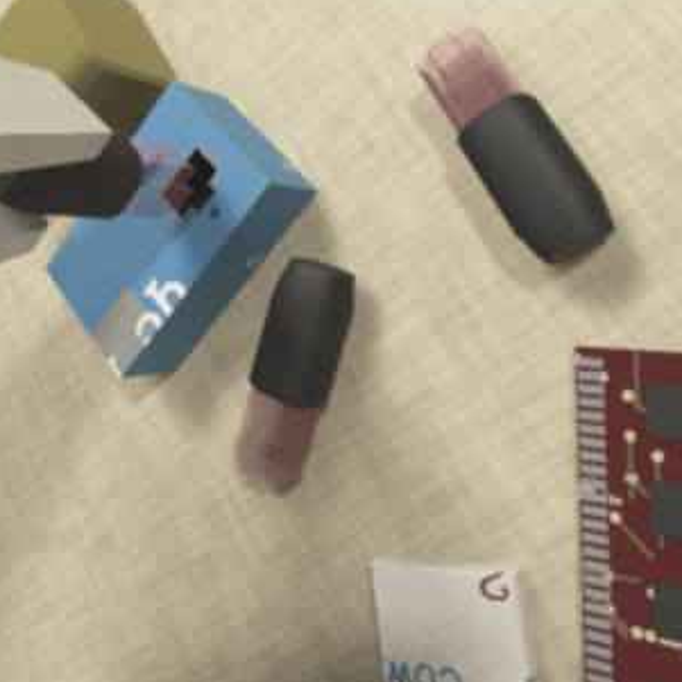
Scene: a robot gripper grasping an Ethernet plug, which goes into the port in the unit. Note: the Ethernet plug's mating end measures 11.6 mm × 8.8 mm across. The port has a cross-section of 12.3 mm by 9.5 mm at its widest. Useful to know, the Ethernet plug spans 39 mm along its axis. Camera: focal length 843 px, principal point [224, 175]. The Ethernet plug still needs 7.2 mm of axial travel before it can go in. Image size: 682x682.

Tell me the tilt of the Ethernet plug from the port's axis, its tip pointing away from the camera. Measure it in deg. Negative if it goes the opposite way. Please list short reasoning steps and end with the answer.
Tip at [168, 182]
20 mm back along its center line: [90, 171]
If it were straight, that would be at [90, 170]
The difference has a component of 0.0 px toward the camera
At about 4.34 px/mm, that's 0.0 / 4.34 = 0.0 mm
Its rear end leans asin(0.0 / 20) = 0° that way
So: 0
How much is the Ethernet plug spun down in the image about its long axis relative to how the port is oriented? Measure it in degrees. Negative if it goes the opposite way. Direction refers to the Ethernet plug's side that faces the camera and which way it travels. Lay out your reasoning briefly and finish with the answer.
Across its tip, its midline runs from [151, 206] to [185, 158]
Matched to the port, that would run from [151, 206] to [185, 158]
So it's rolled about 0°
So: 0
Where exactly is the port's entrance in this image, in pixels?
[189, 182]
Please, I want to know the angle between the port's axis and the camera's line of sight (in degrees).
39 degrees
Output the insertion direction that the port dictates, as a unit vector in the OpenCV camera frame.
[0.58, 0.11, 0.81]
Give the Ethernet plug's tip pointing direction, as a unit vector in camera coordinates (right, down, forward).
[0.59, 0.10, 0.81]
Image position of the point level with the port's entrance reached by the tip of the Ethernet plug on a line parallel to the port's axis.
[192, 186]
